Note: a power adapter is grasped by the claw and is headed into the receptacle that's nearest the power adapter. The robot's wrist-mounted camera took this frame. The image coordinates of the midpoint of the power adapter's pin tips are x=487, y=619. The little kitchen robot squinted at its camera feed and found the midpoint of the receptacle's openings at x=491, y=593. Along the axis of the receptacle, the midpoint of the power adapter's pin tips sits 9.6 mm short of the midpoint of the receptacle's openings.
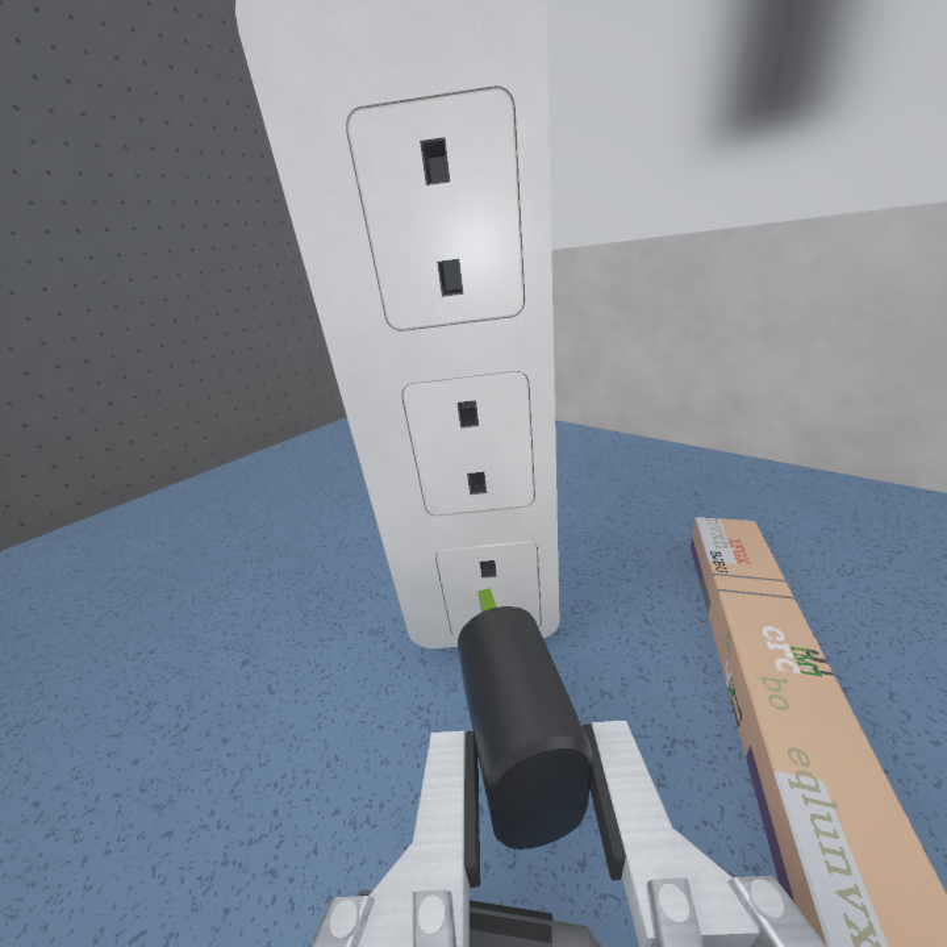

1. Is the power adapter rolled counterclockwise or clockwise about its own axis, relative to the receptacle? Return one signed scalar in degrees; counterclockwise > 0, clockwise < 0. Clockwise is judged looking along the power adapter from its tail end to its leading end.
-1
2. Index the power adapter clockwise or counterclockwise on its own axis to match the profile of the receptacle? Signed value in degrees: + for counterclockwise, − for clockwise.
1
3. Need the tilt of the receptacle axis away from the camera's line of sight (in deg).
45°
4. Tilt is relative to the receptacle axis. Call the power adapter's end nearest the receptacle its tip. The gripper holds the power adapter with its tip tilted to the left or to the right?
The tip is tilted to the left.
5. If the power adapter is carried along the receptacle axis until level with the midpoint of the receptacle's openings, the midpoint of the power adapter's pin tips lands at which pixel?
x=486, y=598
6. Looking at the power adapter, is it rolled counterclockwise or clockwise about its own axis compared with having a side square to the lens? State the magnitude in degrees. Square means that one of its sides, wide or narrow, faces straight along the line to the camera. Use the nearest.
Clockwise, 8°
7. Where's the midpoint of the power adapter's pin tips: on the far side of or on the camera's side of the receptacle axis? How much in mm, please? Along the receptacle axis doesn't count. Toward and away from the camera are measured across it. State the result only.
Far side, 2 mm
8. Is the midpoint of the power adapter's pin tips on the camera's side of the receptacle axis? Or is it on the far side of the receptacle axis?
Far side
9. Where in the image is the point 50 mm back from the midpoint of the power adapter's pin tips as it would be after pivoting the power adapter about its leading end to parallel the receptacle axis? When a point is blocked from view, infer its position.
x=495, y=795
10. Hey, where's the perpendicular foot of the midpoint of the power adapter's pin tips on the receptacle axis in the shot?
x=492, y=614
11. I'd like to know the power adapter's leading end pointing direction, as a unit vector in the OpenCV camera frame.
[-0.21, -0.45, 0.87]
